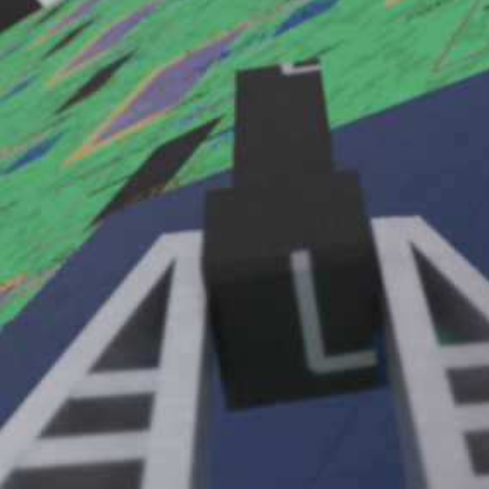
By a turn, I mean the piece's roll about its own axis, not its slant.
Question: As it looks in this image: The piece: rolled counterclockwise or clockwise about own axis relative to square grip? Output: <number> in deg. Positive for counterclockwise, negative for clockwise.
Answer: 5
